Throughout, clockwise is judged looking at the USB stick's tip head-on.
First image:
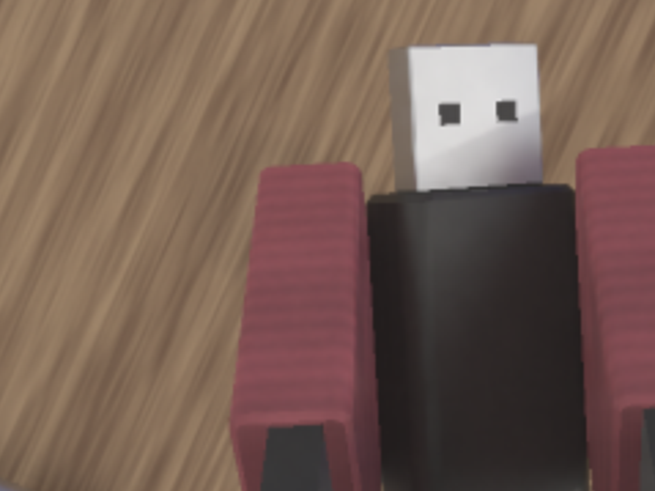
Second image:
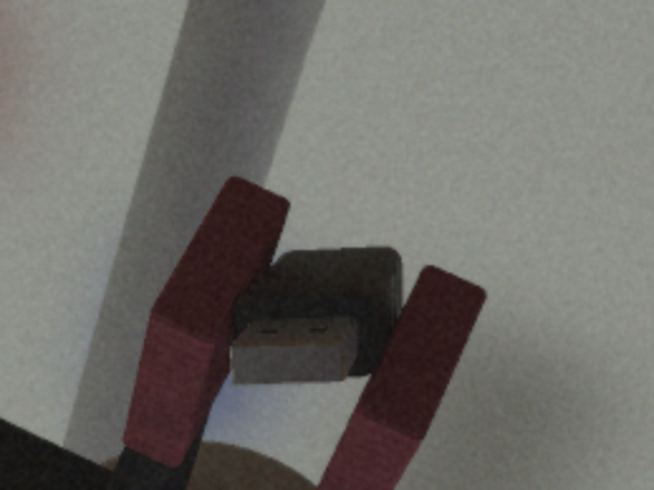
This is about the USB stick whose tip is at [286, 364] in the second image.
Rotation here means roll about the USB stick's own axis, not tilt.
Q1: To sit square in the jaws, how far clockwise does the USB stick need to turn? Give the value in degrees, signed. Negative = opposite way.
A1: 27

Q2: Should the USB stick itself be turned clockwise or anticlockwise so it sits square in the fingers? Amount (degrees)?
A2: 27 degrees clockwise
